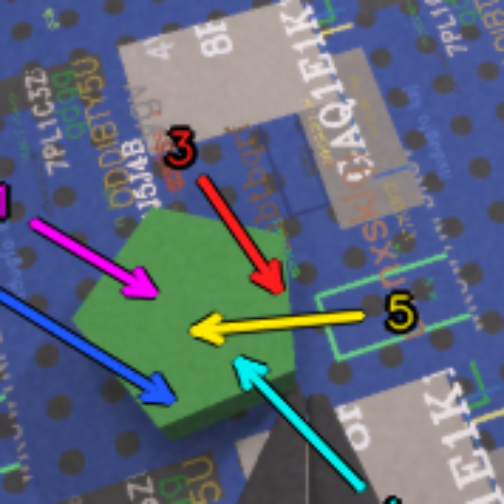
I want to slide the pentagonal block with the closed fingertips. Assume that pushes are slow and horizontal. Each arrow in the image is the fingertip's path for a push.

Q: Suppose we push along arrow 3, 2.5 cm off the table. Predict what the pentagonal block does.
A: It slides, and turns clockwise by about 35° (seen from above).
